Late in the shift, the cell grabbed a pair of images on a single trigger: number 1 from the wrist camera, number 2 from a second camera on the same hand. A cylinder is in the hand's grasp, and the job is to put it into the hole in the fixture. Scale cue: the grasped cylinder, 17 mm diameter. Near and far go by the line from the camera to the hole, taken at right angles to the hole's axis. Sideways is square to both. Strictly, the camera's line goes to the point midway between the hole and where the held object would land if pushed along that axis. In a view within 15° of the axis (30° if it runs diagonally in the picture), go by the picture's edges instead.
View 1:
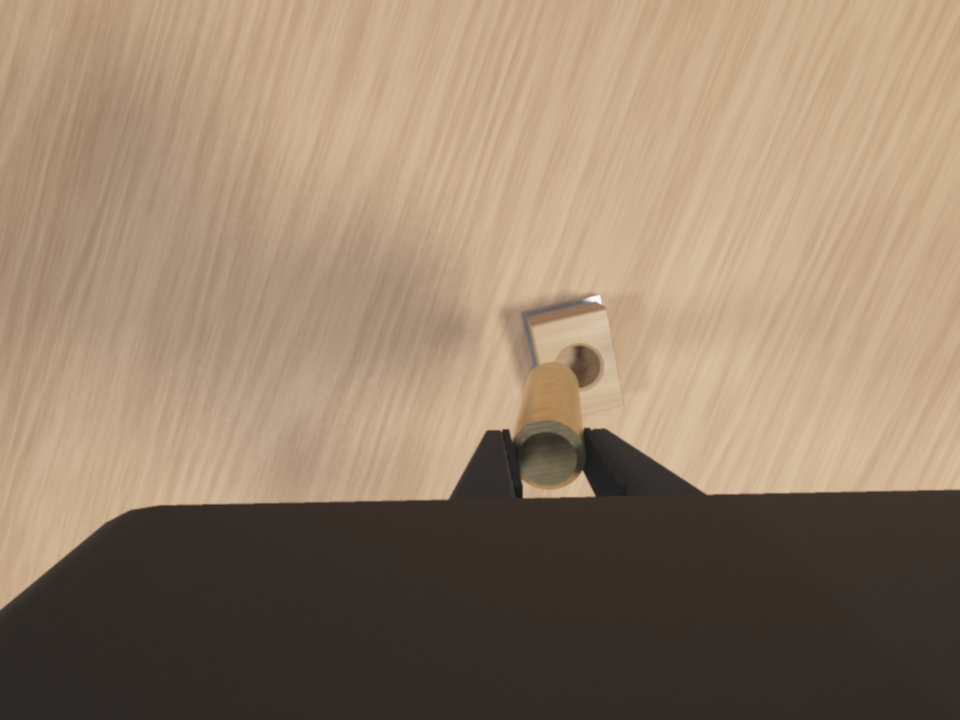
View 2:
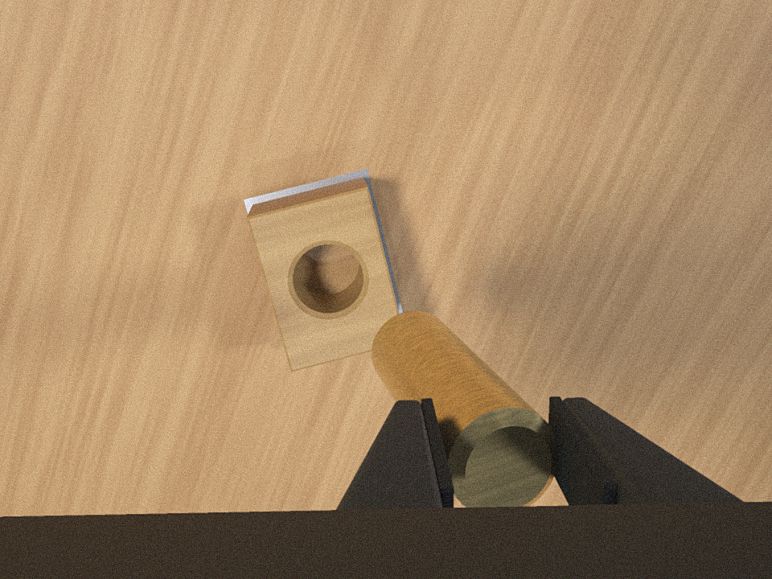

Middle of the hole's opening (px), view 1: (578,367)
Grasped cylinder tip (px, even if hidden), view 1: (551,385)
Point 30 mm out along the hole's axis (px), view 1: (593,390)
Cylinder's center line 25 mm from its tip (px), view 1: (550,411)
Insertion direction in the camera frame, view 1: [0.02, -0.24, 0.97]
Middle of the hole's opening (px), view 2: (328,280)
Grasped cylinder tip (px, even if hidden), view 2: (409,348)
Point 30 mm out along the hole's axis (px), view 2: (331,312)
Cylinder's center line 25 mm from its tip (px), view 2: (445,390)
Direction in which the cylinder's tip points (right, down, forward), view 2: [-0.22, -0.24, 0.95]
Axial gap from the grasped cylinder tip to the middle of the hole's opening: 40.8 mm
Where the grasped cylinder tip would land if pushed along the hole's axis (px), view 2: (390,297)
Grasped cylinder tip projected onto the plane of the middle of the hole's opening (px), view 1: (540,355)
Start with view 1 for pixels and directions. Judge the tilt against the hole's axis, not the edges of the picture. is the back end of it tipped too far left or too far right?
left
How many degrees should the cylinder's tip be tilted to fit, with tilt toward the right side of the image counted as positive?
-7°
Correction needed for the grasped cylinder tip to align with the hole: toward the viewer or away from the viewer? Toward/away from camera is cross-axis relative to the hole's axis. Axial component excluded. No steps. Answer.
Away
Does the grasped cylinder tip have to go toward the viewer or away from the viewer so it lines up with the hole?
Away
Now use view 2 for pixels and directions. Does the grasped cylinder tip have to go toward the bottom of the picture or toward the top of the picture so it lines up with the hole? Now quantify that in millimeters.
4.9 mm up
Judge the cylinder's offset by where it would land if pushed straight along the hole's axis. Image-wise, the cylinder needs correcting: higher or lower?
Higher
